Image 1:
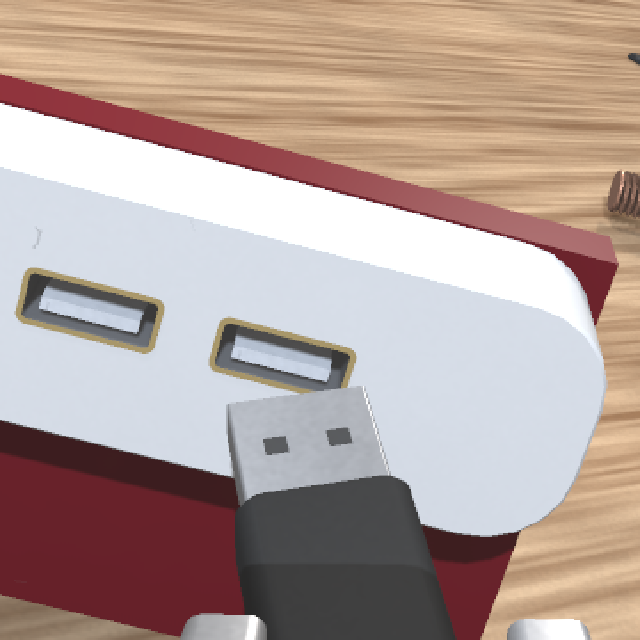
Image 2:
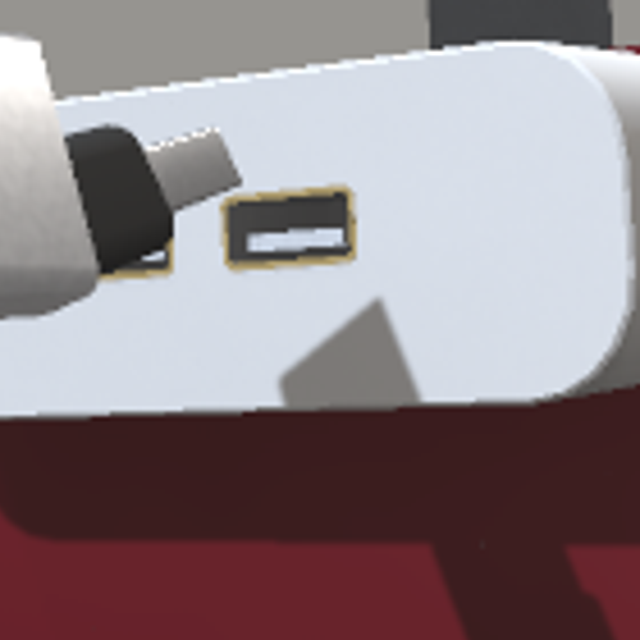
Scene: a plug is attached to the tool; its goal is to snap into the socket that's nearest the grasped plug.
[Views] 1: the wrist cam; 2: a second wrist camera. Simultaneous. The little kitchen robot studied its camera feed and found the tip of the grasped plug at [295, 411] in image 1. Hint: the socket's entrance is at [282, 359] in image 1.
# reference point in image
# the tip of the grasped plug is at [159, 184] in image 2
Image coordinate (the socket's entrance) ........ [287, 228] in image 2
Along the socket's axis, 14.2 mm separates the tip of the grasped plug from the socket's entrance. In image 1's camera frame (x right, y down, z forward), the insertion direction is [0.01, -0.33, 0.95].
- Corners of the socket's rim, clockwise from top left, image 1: [225, 321], [351, 354], [338, 397], [213, 365]
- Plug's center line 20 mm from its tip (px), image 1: [341, 601]
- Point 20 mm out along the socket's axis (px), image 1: [264, 476]
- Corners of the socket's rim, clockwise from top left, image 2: [225, 203], [347, 191], [352, 255], [230, 264]
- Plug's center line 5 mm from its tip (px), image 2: [123, 196]
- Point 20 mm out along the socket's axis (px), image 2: [82, 234]
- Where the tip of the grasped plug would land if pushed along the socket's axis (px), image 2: [299, 185]
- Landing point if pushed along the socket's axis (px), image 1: [305, 333]
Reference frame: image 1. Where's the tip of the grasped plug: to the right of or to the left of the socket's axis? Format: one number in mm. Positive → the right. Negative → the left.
2
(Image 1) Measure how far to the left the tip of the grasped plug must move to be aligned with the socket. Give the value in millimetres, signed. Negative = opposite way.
2
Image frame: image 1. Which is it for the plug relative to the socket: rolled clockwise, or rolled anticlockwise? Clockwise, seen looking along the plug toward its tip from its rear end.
Anticlockwise
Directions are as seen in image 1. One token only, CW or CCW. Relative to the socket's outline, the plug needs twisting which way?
CW
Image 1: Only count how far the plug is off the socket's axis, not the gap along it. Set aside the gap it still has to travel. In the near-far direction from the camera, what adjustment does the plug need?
Move it farther from the camera.
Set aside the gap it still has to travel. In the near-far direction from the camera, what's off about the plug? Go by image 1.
It's too near the camera.
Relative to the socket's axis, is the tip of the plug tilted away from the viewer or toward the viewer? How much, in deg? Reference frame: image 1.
Toward, 13.6 deg
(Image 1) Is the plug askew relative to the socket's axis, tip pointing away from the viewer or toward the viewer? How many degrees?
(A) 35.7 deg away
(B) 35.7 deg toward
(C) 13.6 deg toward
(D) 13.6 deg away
C
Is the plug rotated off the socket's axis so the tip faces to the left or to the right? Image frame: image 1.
Left
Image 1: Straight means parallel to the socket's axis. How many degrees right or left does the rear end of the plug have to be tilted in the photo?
15.4° left.
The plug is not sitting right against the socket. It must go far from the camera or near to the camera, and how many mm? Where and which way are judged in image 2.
Far from the camera, by 1 mm.
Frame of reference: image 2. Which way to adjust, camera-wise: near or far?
Far.
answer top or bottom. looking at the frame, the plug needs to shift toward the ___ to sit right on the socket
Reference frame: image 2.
bottom
